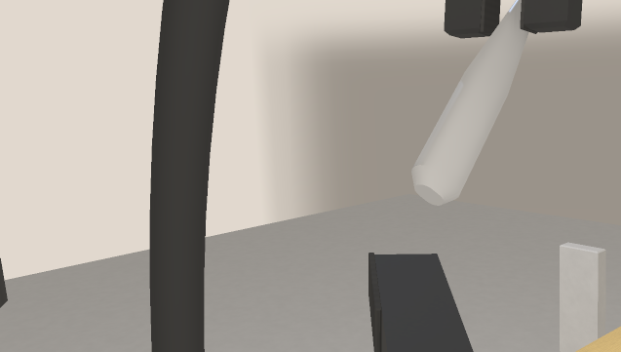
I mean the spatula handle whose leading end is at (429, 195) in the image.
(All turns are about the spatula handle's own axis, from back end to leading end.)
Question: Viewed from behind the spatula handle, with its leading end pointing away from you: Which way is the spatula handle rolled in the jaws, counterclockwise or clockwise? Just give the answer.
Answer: Clockwise
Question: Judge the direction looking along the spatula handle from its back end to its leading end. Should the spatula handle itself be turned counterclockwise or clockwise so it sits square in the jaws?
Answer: Counterclockwise
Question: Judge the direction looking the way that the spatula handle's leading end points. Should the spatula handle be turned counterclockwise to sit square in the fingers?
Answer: Yes
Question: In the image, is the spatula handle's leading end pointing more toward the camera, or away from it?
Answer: Toward
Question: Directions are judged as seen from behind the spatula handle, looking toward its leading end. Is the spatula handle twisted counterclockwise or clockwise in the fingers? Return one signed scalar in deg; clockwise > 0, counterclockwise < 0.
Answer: 28.5
